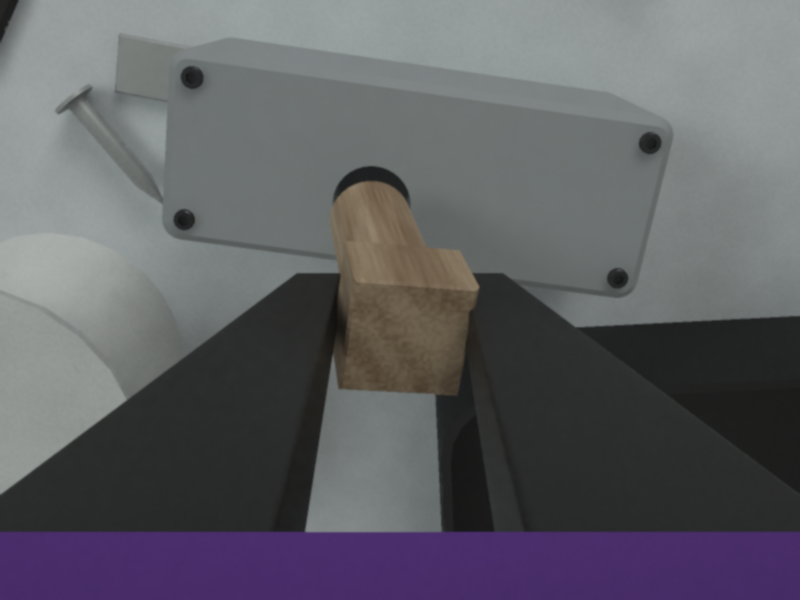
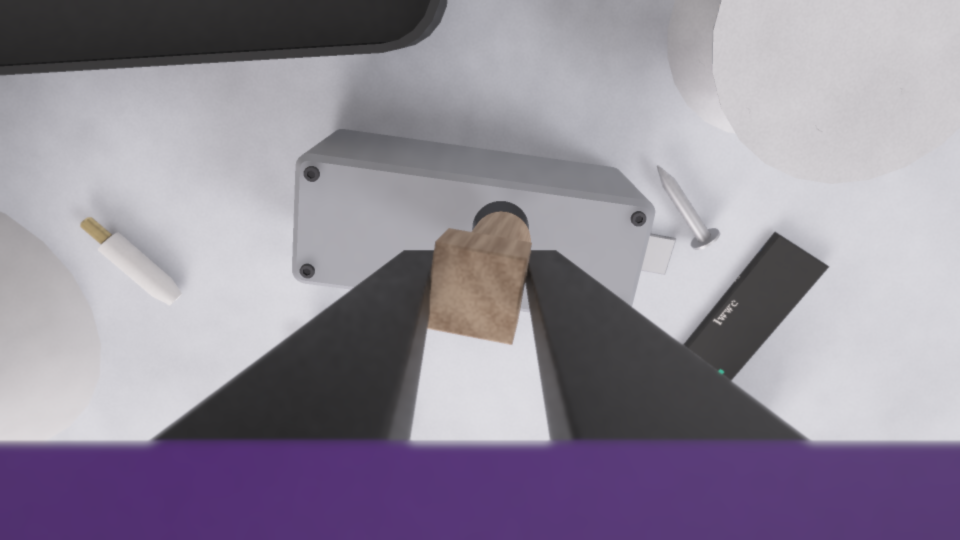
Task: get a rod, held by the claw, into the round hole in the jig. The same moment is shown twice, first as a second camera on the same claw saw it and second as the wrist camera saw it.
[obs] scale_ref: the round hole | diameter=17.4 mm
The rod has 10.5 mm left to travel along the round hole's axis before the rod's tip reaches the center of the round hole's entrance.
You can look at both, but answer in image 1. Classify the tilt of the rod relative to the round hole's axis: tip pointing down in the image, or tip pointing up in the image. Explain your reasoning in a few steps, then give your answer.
Tip at (369, 216)
50 mm back along its center line: (403, 326)
If it were straight, that would be at (358, 297)
The difference has a component of 31.3 px down in the image
At about 5.98 px/mm, that's 31.3 / 5.98 = 5.2 mm
Its tail end leans asin(5.2 / 50) = 6° that way, so its tip points up in the image
=> up
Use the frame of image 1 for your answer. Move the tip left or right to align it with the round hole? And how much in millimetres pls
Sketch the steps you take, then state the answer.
Tip at (369, 216), round hole at (371, 204)
Gap along the axis ≈ 10.5 mm
Pushed straight in, it lands at (370, 204)
Its miss has a component of 0.8 px left
Scale that way ≈ 4.51 px/mm
Offset = 0.8 / 4.51 = 0.2 mm
=> 0.2 mm right
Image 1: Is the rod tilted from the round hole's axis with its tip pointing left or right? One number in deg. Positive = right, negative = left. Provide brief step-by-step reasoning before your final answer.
Tip at (369, 216)
50 mm back along its center line: (403, 326)
If it were straight, that would be at (358, 297)
The difference has a component of 45.2 px right
At about 6.39 px/mm, that's 45.2 / 6.39 = 7.1 mm
Its tail end leans asin(7.1 / 50) = 8° that way, so its tip points left
=> -8
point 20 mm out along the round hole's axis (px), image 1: (368, 228)
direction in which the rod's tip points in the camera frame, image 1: [-0.14, -0.43, 0.89]
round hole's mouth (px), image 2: (500, 228)
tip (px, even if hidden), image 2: (502, 239)
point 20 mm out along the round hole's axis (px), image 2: (502, 250)
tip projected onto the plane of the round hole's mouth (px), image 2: (501, 228)
